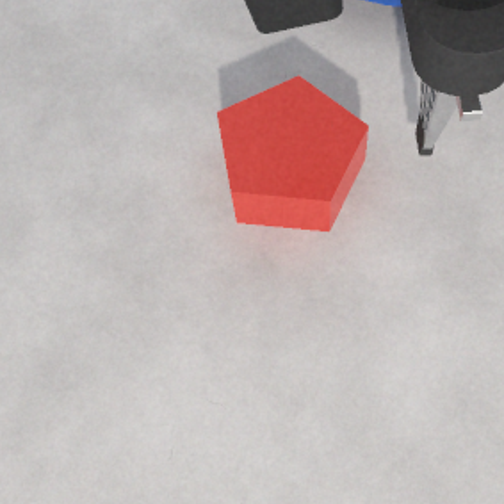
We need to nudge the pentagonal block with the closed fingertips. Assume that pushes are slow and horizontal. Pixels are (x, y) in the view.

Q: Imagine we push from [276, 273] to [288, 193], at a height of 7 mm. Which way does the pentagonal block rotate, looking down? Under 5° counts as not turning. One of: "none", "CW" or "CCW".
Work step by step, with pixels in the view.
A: In the view, it goes mostly up.
The center of mass is at [290, 156]. Projected to the push's height, it's at [290, 166].
The push's line passes through the center of mass.
Pushing up, through the center of mass, slides it with almost no turn.
Answer: none
